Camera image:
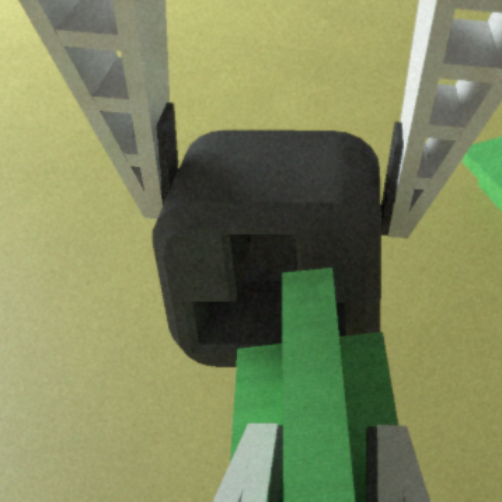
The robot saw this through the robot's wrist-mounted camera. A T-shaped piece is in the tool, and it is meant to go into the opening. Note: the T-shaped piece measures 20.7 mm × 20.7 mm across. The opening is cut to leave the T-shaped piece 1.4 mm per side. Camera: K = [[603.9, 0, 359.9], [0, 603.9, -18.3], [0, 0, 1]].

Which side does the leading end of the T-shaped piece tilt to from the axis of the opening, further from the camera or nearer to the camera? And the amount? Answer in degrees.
1 degree further
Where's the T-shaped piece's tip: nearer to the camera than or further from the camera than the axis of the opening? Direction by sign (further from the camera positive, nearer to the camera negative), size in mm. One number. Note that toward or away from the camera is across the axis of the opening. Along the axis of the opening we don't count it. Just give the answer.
-3
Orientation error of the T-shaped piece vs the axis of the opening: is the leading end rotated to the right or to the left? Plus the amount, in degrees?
8 degrees left
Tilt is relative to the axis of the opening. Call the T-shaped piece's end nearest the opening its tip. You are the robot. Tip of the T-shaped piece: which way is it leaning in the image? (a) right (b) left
b
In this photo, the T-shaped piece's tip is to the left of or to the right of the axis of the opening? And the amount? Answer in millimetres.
7 mm right
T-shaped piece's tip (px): [310, 324]
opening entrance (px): [266, 297]
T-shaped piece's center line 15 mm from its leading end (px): [316, 440]
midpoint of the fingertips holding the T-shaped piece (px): [327, 439]
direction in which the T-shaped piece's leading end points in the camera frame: [-0.12, -0.40, 0.91]
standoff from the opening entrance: 6 mm
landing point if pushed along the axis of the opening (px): [313, 287]
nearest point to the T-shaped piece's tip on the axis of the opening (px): [260, 334]
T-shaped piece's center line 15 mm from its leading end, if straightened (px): [298, 441]
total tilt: 8 degrees
